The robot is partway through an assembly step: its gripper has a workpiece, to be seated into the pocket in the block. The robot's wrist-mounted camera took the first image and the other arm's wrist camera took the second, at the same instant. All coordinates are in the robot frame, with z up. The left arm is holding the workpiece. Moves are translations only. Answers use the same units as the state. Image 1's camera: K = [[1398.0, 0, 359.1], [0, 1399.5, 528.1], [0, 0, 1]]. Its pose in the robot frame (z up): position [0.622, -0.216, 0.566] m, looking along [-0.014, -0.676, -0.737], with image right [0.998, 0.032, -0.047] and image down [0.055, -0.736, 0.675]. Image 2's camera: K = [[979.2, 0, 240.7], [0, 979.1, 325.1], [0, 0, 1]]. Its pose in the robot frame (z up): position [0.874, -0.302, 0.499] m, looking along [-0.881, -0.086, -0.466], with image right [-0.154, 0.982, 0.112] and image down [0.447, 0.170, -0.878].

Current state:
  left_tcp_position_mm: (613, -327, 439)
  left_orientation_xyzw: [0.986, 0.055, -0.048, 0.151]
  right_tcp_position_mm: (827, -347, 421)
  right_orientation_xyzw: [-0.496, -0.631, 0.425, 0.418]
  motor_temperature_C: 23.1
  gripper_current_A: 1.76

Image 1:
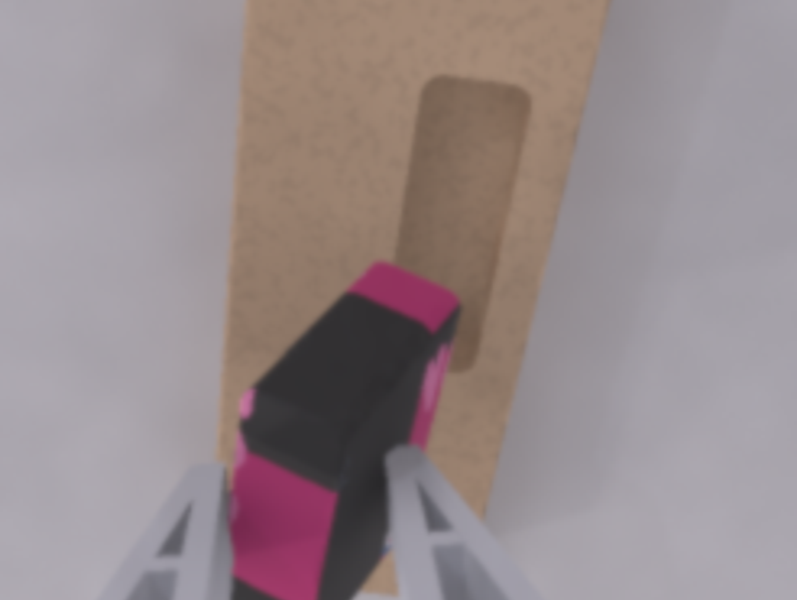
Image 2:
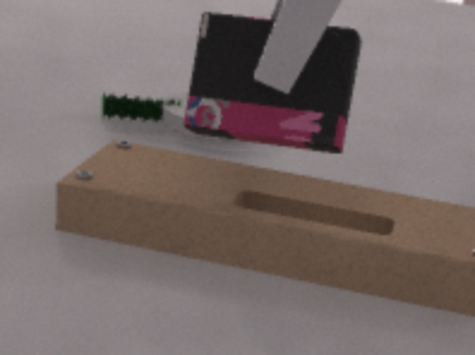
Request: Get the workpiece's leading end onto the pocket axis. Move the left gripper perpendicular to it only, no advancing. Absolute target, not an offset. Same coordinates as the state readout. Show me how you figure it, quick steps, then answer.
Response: Now at (613, -327, 439)
Move by (7, 16, 0)
x: 613 + 7 = 620
y: -327 + 16 = -311
z: 439 + 0 = 439
Final answer: (620, -311, 439)

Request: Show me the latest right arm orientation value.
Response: [-0.496, -0.631, 0.425, 0.418]
